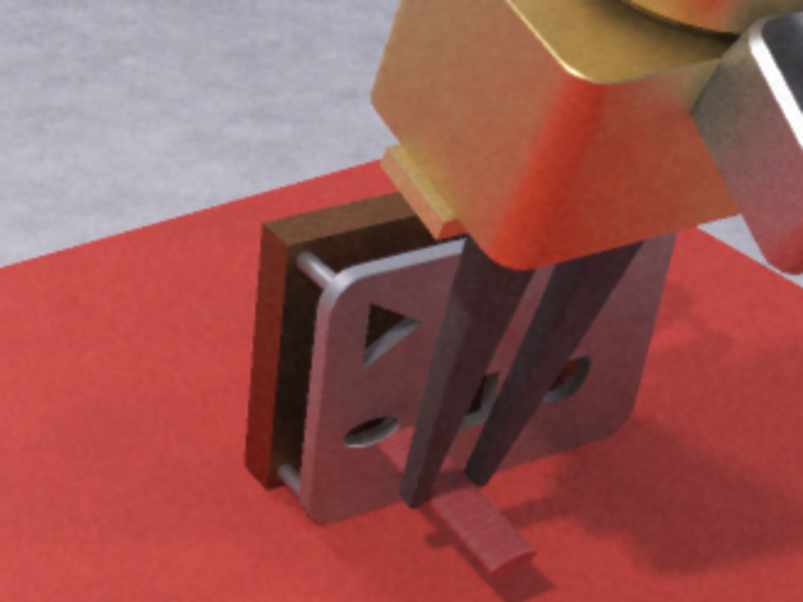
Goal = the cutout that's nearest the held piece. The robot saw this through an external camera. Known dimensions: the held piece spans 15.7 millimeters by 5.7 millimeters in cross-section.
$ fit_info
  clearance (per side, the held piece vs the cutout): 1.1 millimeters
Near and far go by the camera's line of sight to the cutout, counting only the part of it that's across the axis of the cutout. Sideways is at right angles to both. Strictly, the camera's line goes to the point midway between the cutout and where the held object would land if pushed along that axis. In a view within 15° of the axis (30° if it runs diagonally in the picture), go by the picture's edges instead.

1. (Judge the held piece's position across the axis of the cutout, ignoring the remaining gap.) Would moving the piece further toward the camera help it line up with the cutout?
Yes
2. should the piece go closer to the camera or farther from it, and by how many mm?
closer to the camera, 3.7 mm
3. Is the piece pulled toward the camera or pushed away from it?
pushed
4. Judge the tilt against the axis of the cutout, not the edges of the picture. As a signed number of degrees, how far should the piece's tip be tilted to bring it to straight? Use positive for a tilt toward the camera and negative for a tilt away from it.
-12°
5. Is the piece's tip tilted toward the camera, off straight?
Yes.
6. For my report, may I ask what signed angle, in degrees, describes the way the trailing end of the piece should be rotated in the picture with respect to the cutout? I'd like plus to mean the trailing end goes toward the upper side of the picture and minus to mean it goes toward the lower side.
+4°
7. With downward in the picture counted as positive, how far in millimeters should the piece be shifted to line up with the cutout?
+4.2 mm
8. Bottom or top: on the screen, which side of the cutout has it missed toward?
top
